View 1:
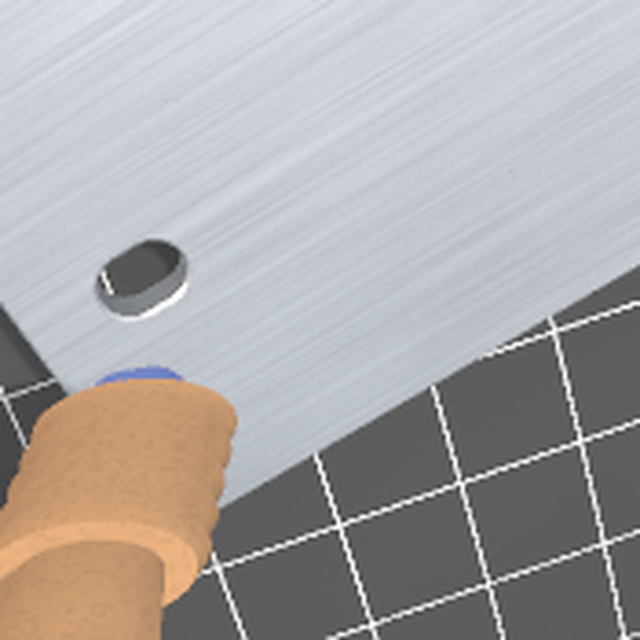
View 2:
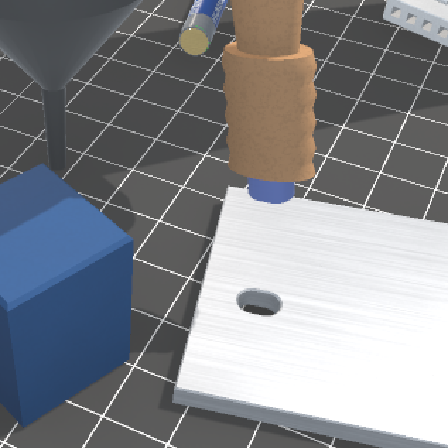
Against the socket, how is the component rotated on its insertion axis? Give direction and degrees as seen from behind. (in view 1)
Clockwise 18°
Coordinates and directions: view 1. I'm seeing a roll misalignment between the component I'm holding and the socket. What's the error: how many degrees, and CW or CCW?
18° CW
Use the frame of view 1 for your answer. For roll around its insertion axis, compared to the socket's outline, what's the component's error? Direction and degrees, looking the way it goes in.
Clockwise 18°
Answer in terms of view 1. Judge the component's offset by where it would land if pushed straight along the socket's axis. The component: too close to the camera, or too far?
Too close
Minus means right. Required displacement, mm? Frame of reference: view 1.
-3.1 mm
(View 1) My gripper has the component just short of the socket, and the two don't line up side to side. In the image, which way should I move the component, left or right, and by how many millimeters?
Right, 3.1 mm
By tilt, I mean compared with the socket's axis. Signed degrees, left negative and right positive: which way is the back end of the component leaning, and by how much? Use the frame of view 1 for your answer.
-13°
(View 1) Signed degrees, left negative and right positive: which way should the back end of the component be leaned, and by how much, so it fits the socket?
+13°
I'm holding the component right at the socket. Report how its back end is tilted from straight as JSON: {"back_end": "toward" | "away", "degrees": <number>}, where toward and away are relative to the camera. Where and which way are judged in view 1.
{"back_end": "toward", "degrees": 5}
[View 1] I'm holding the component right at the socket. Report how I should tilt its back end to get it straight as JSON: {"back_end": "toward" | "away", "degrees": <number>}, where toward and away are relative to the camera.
{"back_end": "away", "degrees": 5}
